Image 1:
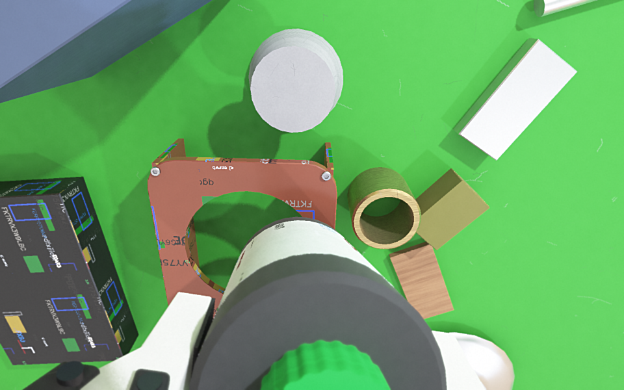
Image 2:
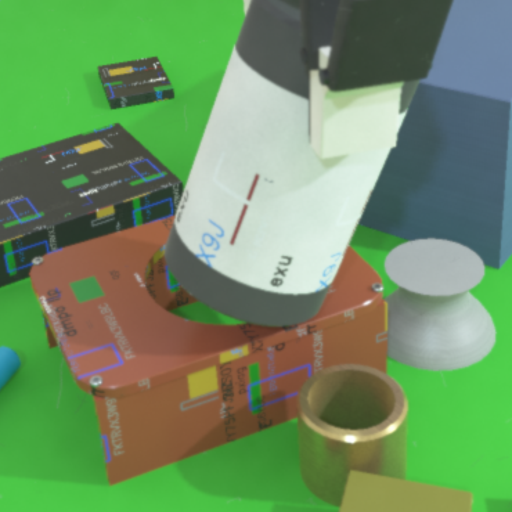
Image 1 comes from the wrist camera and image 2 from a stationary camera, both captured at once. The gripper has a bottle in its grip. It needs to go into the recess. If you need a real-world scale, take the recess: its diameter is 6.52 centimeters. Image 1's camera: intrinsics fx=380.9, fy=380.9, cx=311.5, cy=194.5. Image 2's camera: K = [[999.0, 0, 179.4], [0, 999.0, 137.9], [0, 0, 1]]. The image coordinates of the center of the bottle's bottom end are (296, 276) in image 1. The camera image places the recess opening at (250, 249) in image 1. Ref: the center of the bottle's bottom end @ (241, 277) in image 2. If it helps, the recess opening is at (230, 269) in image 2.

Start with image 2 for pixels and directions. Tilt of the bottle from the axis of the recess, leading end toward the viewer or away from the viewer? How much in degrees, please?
toward, 3°
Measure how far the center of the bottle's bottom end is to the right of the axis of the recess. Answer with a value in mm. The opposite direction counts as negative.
4.0
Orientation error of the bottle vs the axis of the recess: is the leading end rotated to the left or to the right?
left
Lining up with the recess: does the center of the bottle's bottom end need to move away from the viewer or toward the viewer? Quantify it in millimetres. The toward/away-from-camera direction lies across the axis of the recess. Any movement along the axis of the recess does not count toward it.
away, 24.3 mm
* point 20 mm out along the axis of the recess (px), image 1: (243, 274)
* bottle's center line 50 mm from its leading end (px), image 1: (305, 316)
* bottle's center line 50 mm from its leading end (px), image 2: (290, 154)
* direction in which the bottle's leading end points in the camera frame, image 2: [-0.29, 0.87, 0.40]
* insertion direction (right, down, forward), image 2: [0.09, 0.88, 0.47]
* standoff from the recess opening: 13.7 mm
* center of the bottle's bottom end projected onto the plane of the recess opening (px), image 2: (244, 308)
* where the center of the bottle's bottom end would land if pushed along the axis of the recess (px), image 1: (298, 259)
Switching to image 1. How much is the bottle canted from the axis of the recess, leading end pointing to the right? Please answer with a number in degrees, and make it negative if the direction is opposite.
-2
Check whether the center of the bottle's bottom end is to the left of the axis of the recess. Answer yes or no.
no
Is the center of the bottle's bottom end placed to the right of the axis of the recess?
yes
